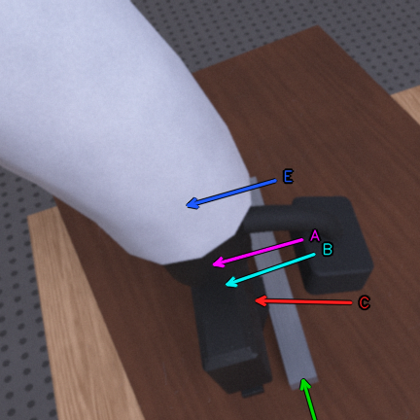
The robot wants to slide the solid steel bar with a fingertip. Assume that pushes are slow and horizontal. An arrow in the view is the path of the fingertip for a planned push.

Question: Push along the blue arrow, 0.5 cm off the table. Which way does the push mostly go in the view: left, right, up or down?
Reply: left

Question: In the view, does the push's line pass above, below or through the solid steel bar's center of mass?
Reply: Above it

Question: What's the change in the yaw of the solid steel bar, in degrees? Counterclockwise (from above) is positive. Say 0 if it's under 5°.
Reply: 30
